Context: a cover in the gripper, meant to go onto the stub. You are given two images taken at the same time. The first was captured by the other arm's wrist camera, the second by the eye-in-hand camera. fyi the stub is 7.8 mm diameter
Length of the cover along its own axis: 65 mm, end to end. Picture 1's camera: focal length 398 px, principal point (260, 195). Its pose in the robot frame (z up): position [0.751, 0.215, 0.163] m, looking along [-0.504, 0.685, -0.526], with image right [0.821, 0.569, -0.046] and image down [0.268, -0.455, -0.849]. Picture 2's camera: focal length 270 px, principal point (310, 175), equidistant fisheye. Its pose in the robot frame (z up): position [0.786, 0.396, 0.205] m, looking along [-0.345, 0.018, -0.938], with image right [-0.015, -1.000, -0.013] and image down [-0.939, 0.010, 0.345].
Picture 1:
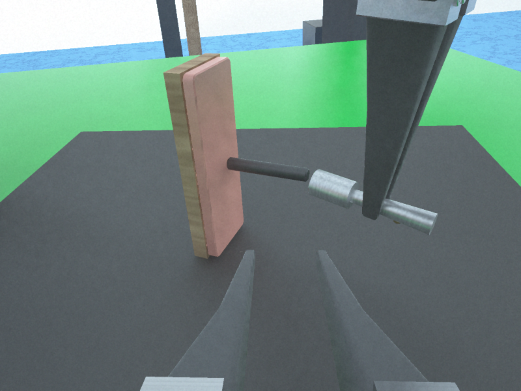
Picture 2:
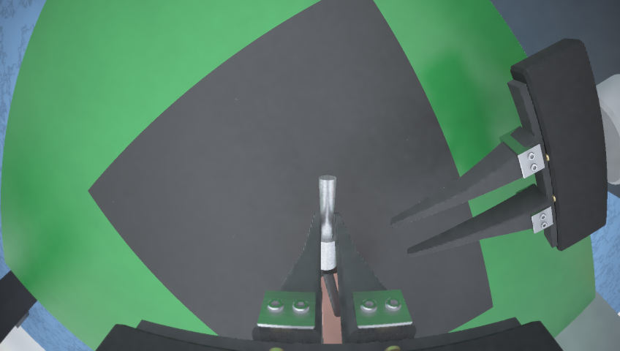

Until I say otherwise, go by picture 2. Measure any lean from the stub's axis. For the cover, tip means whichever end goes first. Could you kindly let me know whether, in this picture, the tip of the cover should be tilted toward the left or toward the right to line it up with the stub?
The tip should be tilted toward the right.
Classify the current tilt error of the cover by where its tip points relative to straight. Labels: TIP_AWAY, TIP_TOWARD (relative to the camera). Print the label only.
TIP_TOWARD
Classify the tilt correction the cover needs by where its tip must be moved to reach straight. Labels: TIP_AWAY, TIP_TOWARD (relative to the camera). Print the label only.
TIP_AWAY
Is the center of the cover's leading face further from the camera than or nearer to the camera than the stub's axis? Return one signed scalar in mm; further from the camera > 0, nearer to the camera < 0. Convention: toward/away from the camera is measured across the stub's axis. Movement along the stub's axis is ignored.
+4
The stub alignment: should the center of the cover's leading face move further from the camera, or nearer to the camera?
Nearer
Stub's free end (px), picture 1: (308, 175)
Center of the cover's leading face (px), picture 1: (314, 182)
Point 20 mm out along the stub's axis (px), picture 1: (343, 180)
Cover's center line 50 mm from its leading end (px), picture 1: (402, 213)
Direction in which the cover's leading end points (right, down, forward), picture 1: [-0.82, -0.33, 0.47]
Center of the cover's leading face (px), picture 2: (325, 264)
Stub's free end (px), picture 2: (327, 271)
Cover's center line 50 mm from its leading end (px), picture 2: (327, 200)
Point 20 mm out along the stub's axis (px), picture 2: (321, 250)
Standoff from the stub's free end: 4 mm
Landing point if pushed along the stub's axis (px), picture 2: (327, 268)
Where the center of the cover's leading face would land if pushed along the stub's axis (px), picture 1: (308, 181)
